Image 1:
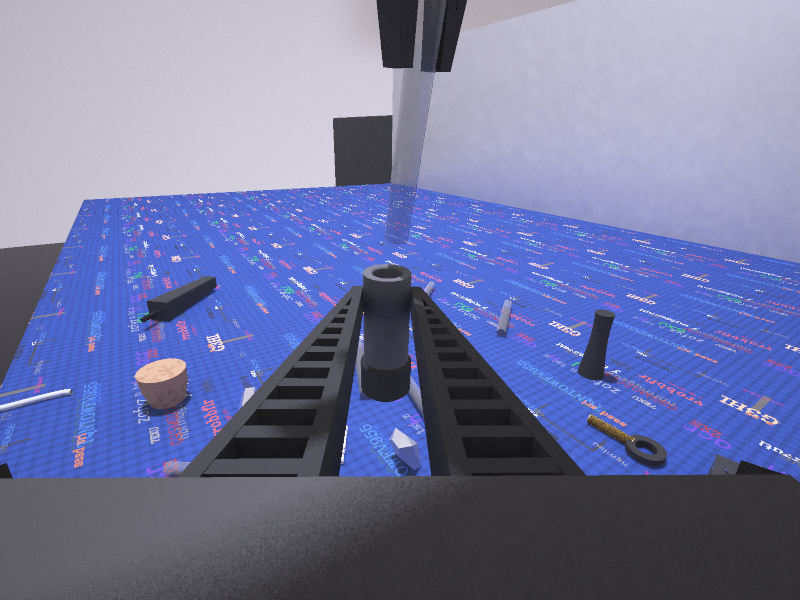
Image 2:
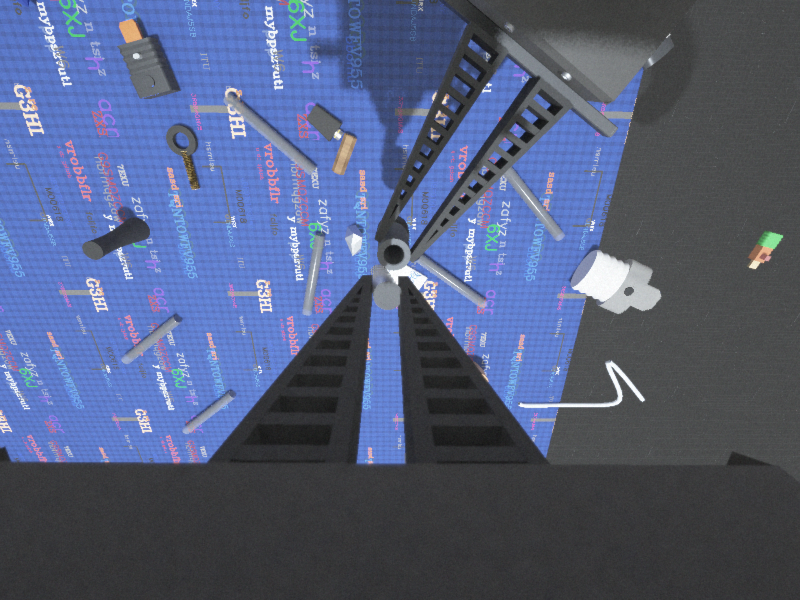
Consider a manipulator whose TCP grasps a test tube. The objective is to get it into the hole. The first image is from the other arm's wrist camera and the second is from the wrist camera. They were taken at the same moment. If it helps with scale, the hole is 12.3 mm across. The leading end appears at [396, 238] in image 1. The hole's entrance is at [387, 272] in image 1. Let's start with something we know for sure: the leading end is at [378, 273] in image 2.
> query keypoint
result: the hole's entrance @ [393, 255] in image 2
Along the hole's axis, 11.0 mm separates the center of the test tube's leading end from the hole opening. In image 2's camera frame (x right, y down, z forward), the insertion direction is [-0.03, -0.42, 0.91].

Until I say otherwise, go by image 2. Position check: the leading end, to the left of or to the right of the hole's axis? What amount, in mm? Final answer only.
left, 8.7 mm
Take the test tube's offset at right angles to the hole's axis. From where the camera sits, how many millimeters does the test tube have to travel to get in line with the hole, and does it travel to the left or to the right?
8.7 mm, to the right
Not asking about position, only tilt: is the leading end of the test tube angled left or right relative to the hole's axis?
left
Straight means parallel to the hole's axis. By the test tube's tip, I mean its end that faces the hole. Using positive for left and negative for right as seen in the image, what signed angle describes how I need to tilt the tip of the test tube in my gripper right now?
-3°
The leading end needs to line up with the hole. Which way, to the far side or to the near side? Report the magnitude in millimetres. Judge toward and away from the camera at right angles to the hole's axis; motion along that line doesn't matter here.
near side, 7.4 mm
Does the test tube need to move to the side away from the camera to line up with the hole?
No
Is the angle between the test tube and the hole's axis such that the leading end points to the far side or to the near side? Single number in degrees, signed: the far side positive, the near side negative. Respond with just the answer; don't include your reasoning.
+16
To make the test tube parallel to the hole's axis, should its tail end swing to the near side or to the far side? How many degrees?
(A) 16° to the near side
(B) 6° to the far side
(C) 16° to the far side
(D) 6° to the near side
C
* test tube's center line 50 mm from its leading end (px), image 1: [413, 111]
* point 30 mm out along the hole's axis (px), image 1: [388, 197]
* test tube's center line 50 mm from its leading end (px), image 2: [382, 283]
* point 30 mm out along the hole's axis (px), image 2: [394, 272]
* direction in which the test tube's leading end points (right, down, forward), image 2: [-0.09, -0.16, 0.98]
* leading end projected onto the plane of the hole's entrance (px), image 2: [379, 266]
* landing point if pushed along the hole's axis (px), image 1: [395, 263]
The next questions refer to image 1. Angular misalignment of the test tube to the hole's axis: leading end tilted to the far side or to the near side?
far side
